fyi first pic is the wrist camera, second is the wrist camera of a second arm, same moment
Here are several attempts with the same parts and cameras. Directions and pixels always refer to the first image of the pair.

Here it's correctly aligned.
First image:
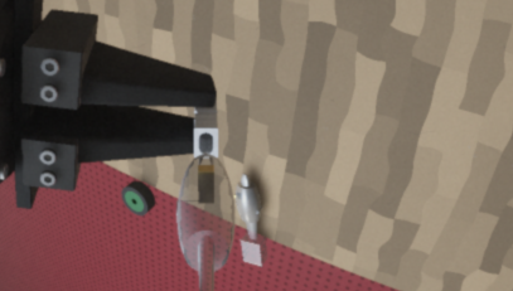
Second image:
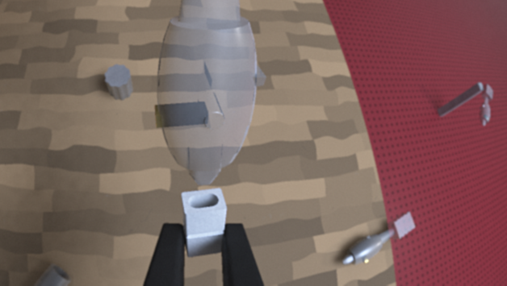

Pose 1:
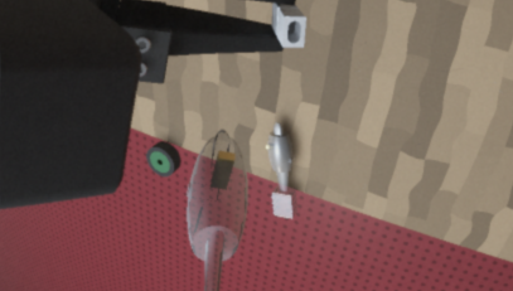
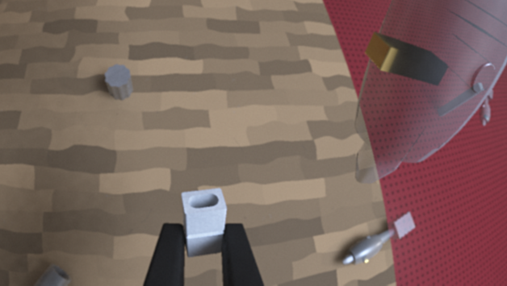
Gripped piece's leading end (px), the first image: [221, 133]
